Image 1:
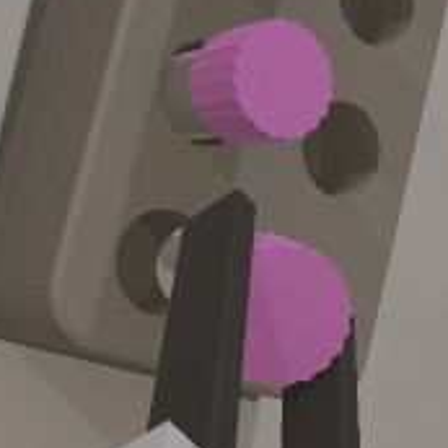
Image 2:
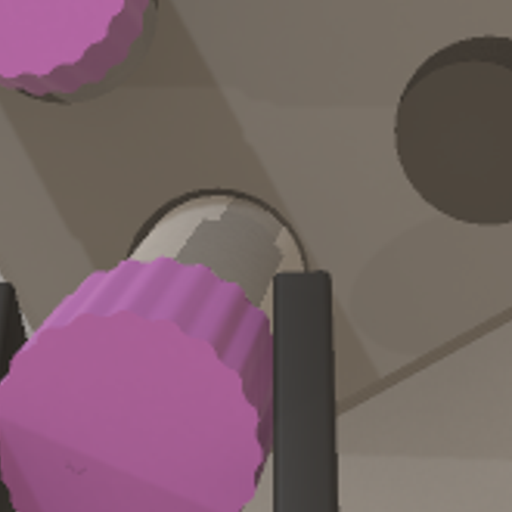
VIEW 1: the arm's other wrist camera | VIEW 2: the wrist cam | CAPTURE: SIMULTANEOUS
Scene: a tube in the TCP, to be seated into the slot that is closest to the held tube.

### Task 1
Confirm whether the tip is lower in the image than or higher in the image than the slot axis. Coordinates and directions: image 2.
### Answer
higher

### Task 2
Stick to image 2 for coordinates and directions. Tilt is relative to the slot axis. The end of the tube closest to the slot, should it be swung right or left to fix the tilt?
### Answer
It should be swung left.

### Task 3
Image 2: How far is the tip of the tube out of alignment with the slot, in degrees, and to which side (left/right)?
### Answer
5 degrees, right

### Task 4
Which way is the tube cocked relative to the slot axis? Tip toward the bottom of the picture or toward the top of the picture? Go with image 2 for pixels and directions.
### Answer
up

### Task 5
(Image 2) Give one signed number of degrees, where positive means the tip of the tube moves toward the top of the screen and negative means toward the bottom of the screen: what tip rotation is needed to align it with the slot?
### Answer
-16

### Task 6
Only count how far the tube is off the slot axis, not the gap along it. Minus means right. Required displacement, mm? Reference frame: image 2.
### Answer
1.4 mm

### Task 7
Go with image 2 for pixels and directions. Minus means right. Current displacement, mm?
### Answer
-1.4 mm
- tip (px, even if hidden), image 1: [200, 266]
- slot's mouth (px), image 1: [164, 262]
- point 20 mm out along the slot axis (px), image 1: [224, 265]
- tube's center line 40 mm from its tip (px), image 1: [277, 311]
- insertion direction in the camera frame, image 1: [-0.59, -0.03, 0.80]
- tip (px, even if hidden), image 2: [223, 273]
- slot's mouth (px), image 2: [216, 282]
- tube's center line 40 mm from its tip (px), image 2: [135, 425]
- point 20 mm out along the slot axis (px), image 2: [199, 282]
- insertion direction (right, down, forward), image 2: [0.01, -0.04, 1.00]
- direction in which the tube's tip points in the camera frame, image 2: [0.10, -0.31, 0.94]
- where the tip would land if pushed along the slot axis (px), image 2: [230, 274]
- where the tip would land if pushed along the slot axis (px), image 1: [172, 265]

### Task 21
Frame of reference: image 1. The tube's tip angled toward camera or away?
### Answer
away

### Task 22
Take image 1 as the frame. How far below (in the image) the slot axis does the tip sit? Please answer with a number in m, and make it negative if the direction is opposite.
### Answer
0.0003
